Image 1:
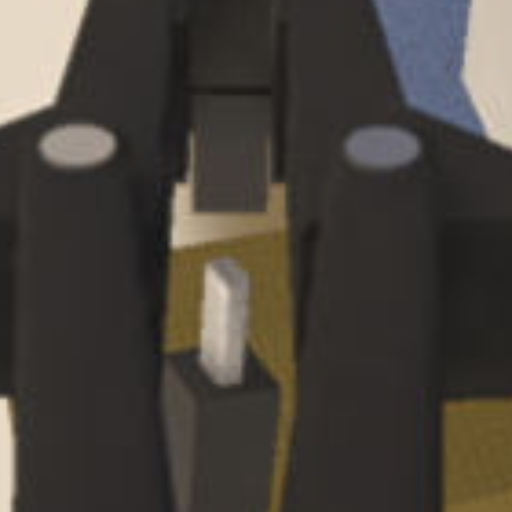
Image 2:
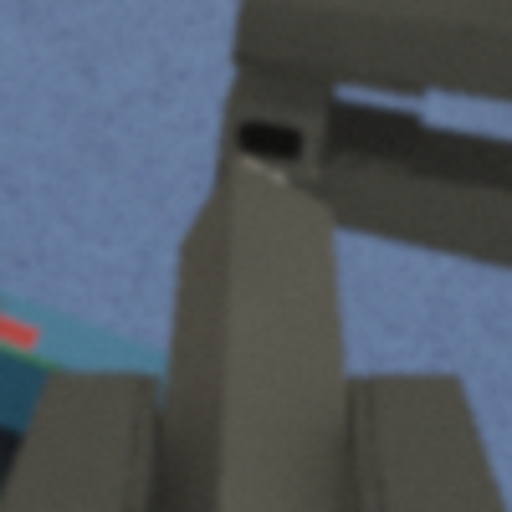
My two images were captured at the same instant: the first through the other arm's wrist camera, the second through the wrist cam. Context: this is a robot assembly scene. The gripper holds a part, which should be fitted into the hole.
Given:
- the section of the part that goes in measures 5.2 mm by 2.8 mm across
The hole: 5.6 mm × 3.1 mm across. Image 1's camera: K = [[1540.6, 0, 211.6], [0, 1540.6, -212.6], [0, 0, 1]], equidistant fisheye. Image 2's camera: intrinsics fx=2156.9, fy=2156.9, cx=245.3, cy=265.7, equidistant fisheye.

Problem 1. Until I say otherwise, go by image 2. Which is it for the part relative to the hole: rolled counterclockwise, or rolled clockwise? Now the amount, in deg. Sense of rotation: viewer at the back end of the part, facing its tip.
clockwise, 23°
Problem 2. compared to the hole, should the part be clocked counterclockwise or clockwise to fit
counterclockwise
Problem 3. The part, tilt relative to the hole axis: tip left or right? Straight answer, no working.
left
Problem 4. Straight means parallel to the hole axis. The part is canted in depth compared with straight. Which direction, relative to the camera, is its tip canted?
Away from the camera
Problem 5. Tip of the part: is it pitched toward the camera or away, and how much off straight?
Away, 4°
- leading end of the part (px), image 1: [228, 271]
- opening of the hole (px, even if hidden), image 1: [229, 186]
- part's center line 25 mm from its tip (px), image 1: [212, 481]
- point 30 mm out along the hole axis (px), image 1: [228, 432]
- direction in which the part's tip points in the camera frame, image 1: [0.06, -0.98, -0.21]
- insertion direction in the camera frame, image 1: [0.00, -0.95, -0.31]
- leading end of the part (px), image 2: [256, 180]
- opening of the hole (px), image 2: [269, 142]
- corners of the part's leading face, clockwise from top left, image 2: [238, 152], [291, 182], [274, 208], [221, 178]
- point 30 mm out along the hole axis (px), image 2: [224, 278]
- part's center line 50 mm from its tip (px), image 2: [253, 437]
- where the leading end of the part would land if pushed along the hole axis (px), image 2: [269, 141]
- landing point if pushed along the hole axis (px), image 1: [229, 186]
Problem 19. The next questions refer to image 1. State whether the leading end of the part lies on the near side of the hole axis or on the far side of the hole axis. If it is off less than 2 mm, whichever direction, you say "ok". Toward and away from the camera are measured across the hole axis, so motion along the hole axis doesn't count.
ok
